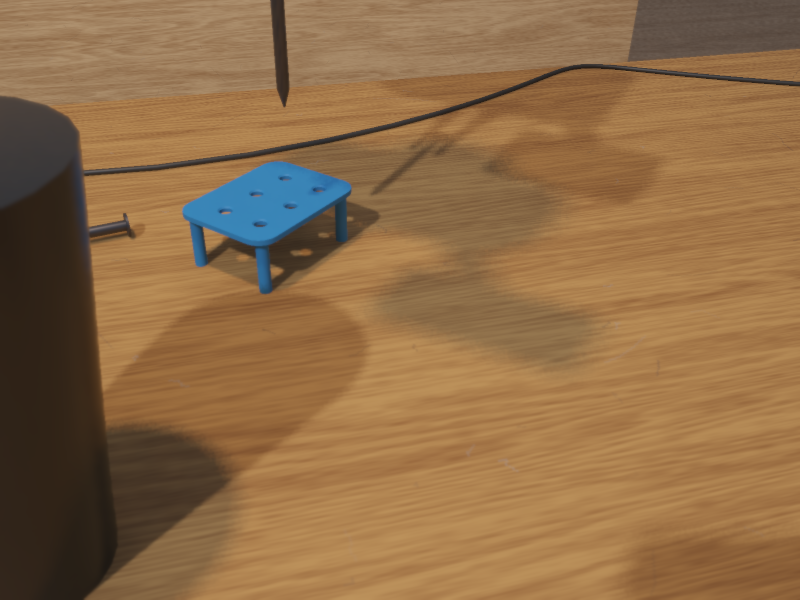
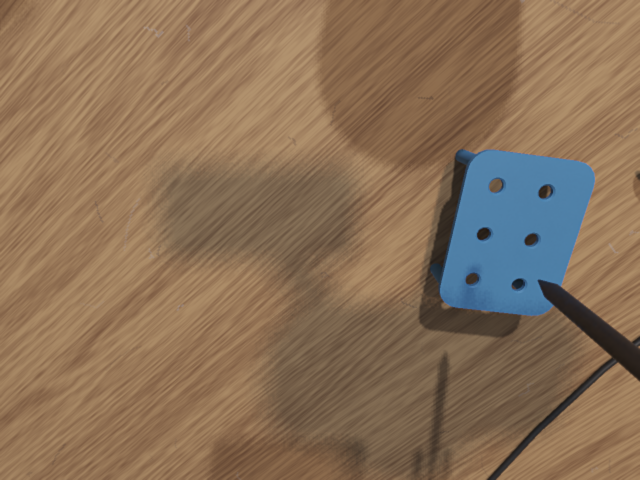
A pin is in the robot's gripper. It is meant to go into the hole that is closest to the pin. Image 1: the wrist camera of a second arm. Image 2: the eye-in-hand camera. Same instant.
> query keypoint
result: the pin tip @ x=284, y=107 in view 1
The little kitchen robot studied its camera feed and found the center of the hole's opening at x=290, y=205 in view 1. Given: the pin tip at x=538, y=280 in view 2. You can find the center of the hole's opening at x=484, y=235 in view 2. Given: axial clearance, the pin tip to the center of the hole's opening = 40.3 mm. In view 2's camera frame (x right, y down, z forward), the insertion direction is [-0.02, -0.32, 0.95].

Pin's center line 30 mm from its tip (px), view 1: x=278, y=24
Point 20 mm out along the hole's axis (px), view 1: x=287, y=158
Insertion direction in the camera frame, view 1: [-0.02, 0.83, 0.56]
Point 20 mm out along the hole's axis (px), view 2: x=507, y=254
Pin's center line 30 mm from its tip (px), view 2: x=608, y=338
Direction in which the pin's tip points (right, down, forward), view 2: [-0.02, -0.32, 0.95]
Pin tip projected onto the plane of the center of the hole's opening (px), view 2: x=484, y=235
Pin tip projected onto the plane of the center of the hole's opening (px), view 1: x=290, y=205

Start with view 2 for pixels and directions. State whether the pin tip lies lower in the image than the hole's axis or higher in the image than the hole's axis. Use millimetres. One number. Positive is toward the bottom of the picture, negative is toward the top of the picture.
0.0
